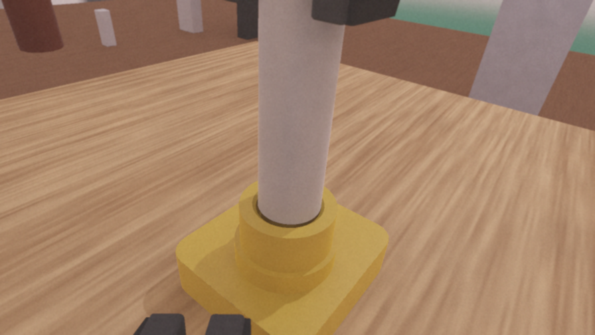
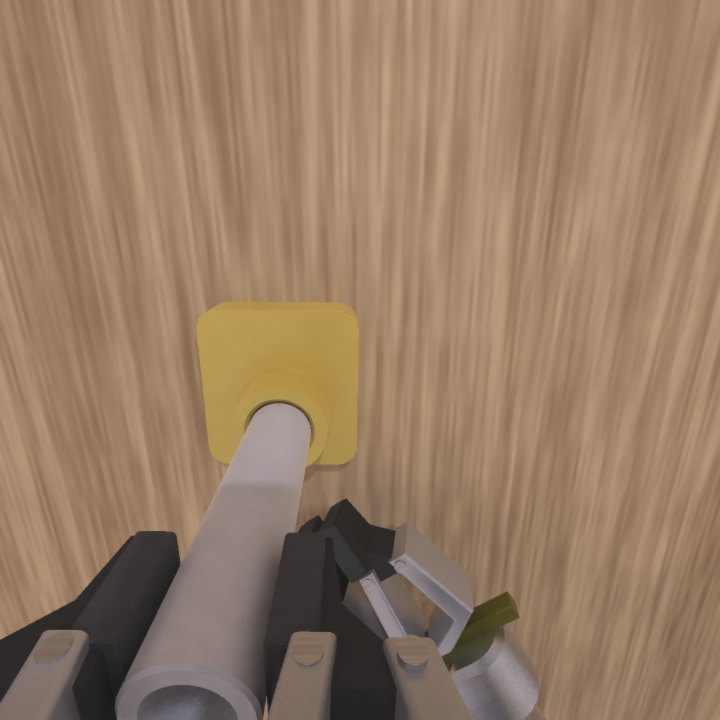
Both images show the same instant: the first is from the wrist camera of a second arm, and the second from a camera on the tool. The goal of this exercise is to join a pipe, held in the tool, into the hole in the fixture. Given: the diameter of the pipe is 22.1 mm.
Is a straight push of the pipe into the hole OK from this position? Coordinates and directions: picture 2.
Yes. It's lined up and straight, so slide it straight in.
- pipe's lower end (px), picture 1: (289, 202)
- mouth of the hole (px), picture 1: (288, 202)
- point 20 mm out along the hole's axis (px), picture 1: (291, 154)
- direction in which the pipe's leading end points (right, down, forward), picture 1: [-0.07, 0.83, 0.55]
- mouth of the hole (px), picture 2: (279, 431)
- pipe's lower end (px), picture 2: (280, 431)
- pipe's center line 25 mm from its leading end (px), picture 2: (267, 471)
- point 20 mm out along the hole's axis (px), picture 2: (269, 462)
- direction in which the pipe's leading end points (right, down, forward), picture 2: [-0.01, -0.31, 0.95]
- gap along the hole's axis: 0.2 mm
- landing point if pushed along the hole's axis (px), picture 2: (280, 431)
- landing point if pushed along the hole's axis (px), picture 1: (289, 203)
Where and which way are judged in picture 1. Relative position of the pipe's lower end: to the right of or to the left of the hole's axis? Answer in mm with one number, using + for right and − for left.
0.3
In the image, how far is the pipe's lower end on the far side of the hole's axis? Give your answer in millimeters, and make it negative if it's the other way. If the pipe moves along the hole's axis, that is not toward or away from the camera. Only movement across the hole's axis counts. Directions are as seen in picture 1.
-0.1
